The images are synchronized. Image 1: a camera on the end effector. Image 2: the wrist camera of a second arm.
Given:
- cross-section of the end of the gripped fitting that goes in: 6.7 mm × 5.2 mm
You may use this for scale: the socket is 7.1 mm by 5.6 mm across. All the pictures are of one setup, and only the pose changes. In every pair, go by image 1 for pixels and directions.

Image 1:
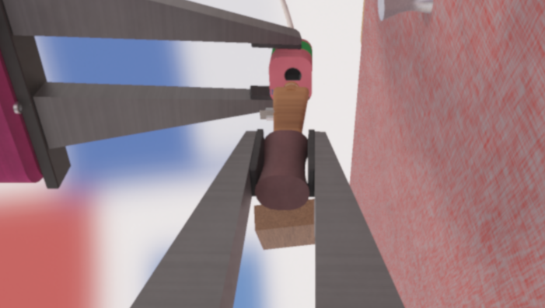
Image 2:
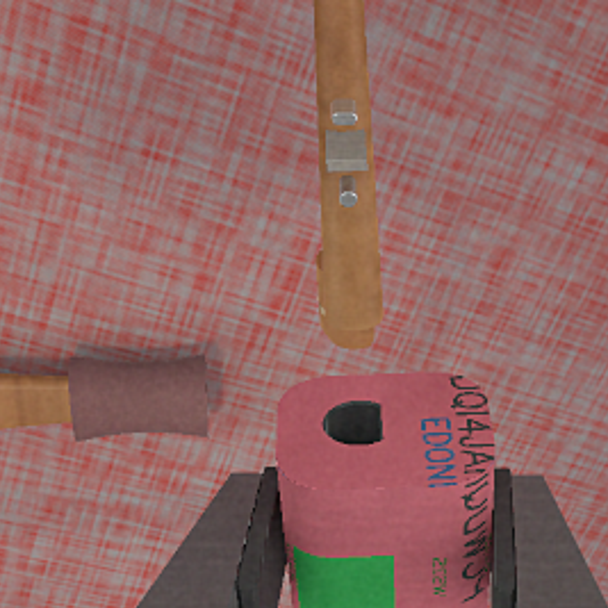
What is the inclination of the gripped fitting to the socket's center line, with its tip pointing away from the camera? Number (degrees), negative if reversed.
0
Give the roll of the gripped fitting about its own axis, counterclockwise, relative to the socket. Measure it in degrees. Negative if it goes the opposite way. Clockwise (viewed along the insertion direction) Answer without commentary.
0
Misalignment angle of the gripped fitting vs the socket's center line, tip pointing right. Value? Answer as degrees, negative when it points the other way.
0
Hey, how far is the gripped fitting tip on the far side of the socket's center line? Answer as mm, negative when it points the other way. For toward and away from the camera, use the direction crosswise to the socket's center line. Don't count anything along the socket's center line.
0.0
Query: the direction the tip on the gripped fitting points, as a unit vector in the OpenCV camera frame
[0.03, -0.59, 0.81]
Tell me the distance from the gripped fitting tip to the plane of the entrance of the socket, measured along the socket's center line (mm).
11.0

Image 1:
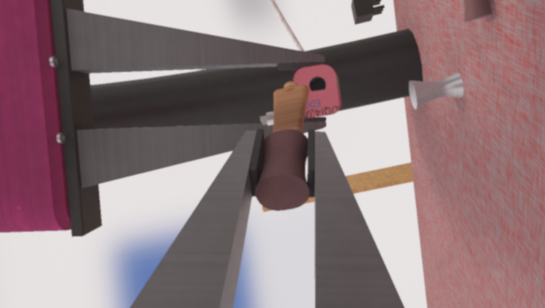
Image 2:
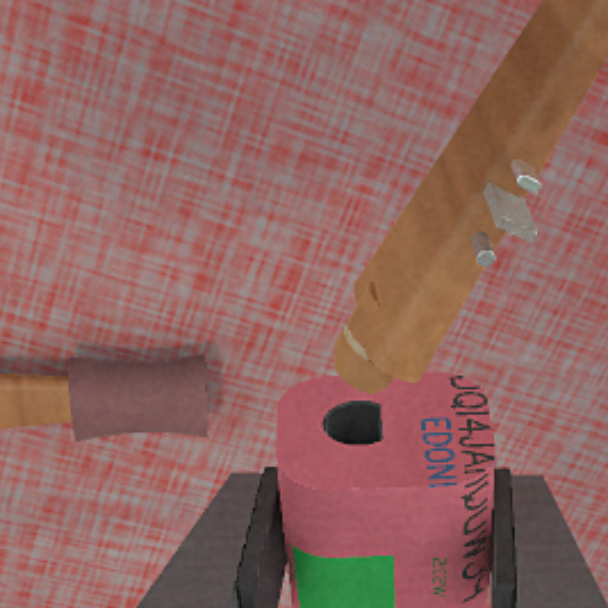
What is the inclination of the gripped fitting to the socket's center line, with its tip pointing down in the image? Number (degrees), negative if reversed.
-29
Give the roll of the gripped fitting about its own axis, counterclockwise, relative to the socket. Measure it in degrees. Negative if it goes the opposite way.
+4
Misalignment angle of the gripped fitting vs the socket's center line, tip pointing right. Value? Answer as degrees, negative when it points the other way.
-6
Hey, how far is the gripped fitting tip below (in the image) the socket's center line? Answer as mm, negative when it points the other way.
+1.4
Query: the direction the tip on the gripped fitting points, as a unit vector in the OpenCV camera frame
[0.03, -0.59, 0.81]
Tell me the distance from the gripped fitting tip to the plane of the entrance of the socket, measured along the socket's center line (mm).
13.0

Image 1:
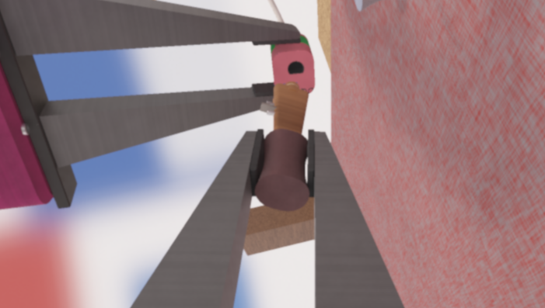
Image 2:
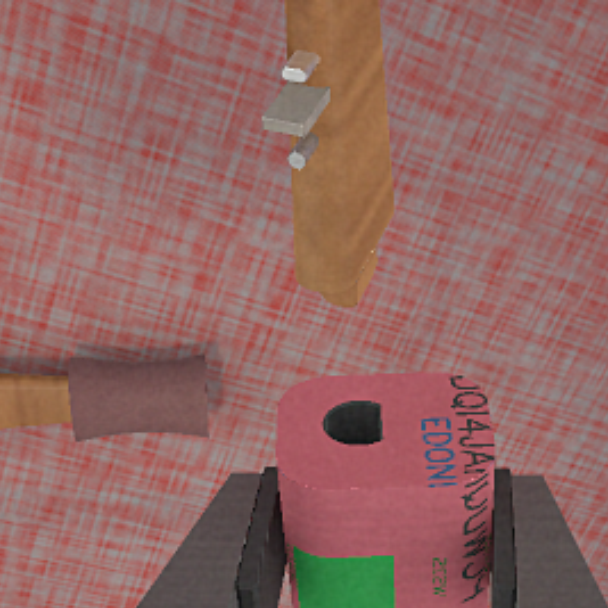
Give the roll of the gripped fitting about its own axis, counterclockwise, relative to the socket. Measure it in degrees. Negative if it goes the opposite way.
-22
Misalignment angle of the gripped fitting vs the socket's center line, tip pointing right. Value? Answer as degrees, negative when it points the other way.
+7
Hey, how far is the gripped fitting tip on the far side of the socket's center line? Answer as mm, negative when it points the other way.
-0.7
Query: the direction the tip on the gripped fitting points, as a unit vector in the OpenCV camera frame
[0.03, -0.59, 0.81]
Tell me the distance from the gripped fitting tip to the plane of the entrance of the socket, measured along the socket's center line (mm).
18.2
